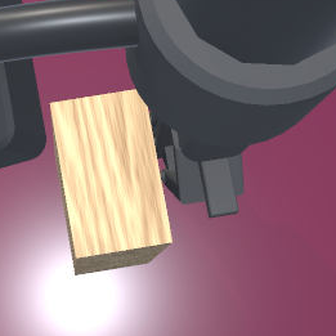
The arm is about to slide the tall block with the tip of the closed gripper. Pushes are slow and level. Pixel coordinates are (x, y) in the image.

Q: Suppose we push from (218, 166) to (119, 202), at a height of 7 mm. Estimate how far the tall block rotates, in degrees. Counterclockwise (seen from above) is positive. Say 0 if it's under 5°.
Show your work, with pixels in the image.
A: In the image, it goes mostly left.
The center of mass is at (105, 193). Projected to the push's height, it's at (101, 207).
The push's line passes through the center of mass.
Pushing left, through the center of mass, slides it with almost no turn.
Answer: 0
